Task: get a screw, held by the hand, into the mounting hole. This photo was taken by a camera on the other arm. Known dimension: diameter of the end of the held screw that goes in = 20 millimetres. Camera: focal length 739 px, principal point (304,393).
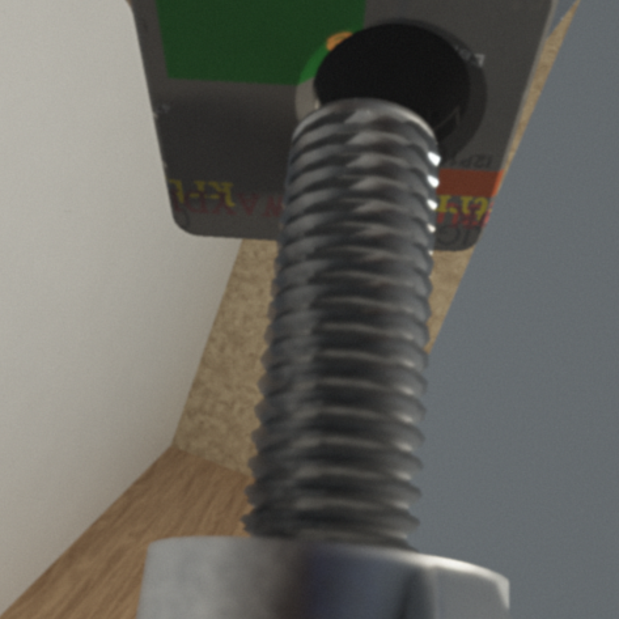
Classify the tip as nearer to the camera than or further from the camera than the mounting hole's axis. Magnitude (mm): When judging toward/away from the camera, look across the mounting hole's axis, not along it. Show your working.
Tip at (363,147), mounting hole at (389,107)
Gap along the axis ≈ 2.1 mm
Pushed straight in, it lands at (364,136)
Its miss has a component of 29.0 px further from the camera
Scale that way ≈ 6.28 px/mm
Offset = 29.0 / 6.28 = 4.6 mm
Answer: further, 4.6 mm

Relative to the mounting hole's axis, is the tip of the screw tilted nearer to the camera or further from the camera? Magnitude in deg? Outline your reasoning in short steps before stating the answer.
Tip at (363,147)
50 mm back along its center line: (330,521)
If it were straight, that would be at (350,497)
The difference has a component of 32.8 px further from the camera
At about 3.6 px/mm, that's 32.8 / 3.6 = 9.1 mm
Its rear end leans asin(9.1 / 50) = 10° that way, so its tip points nearer to the camera
Answer: nearer, 10°

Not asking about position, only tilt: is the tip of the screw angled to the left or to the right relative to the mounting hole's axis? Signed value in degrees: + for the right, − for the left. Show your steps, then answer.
Tip at (363,147)
50 mm back along its center line: (330,521)
If it were straight, that would be at (350,497)
The difference has a component of 22.9 px to the left
At about 9.59 px/mm, that's 22.9 / 9.59 = 2.4 mm
Its rear end leans asin(2.4 / 50) = 3° that way, so its tip points to the right
Answer: +3
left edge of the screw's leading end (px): (296,144)
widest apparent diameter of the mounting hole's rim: 161 px
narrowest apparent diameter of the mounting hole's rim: 134 px
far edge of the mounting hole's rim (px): (387,168)
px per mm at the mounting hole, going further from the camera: 6.6
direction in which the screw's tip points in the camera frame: [0.10, -0.94, 0.34]
